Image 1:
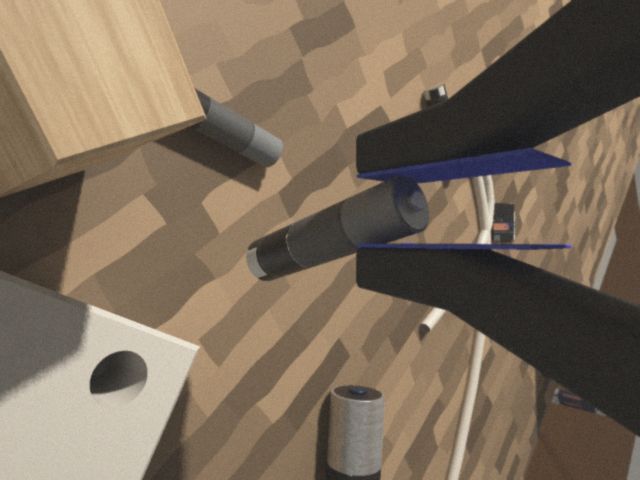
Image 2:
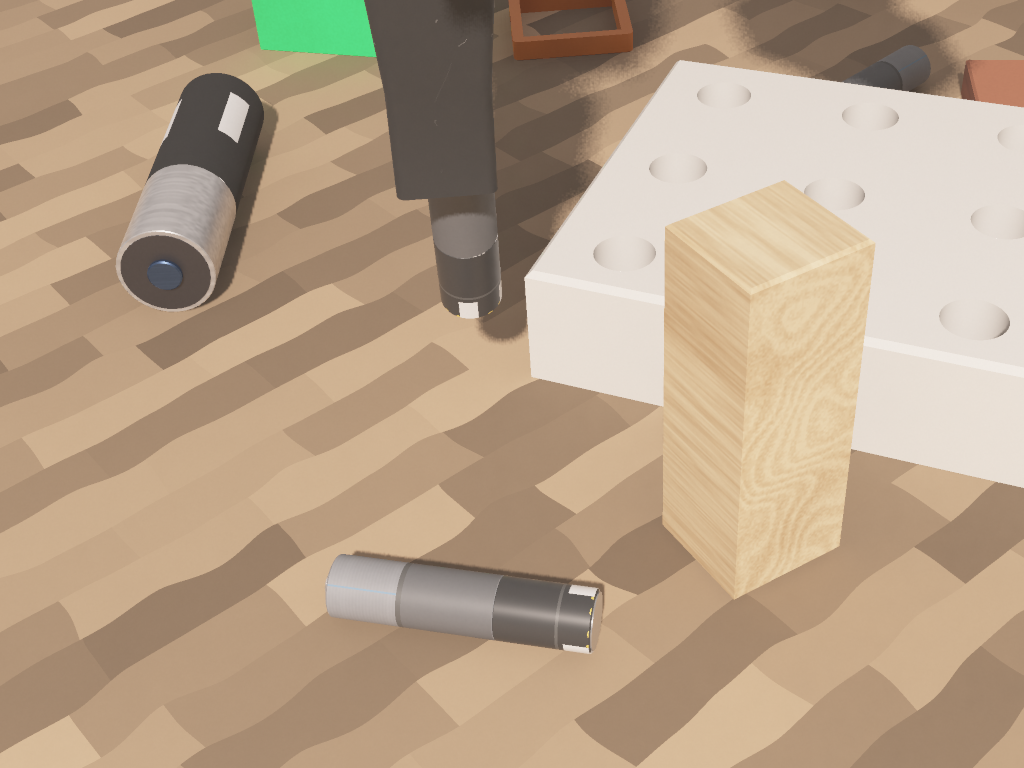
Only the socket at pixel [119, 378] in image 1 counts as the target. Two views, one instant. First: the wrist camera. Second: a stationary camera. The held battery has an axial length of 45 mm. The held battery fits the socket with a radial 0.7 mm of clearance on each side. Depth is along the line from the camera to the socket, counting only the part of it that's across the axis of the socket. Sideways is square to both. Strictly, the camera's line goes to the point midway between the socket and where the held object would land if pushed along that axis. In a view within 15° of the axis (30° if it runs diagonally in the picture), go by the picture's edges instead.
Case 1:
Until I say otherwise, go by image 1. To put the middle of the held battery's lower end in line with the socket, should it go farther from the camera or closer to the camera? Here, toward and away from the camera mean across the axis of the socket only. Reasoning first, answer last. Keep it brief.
Image 1: tip at [263, 260], socket at [119, 378]
Image 2: tip at [471, 295], socket at [624, 253]
Let g be the gap along the axis, d the offset away from image 1's camera, and s the offset downward in image 1
s ≈ -33.4 mm
In image 1 it looks 9.0 mm out along the axis: 0.41 g + 0.84 d + 0.35 s = 9.0
In image 2 it looks -6.7 mm out along the axis: 0.82 g + 0.13 d + 0.55 s = -6.7
Solving: g = 11.2 mm, d = 19.2 mm
Answer: Closer

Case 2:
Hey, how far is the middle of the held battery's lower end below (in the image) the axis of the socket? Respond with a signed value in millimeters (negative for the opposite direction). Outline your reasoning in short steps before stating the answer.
Tip at [263, 260], socket at [119, 378]
Gap along the axis ≈ 11.3 mm
Pushed straight in, it lands at [238, 258]
Its miss has a component of 145.2 px up in the image
Scale that way ≈ 4.34 px/mm
Offset = 145.2 / 4.34 = 33.5 mm
Answer: -33.5

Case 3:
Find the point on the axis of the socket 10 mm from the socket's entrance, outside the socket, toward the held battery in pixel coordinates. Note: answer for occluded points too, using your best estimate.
[137, 390]

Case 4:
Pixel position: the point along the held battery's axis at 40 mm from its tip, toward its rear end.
[393, 209]

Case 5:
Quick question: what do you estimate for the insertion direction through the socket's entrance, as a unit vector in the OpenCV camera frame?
[-0.69, 0.00, 0.72]

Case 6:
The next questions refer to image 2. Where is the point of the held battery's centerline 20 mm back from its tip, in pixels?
[463, 216]

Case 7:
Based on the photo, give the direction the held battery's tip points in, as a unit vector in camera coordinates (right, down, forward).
[0.04, 0.59, 0.81]

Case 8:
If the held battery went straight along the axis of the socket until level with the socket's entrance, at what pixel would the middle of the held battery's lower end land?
[476, 347]

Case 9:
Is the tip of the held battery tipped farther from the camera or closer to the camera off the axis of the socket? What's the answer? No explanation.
Farther

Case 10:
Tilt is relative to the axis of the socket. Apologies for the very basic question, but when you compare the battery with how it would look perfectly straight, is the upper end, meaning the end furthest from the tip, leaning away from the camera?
No

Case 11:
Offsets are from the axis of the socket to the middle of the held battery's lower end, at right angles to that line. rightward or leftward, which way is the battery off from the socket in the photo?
leftward

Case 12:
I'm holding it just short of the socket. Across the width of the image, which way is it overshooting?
To the left.
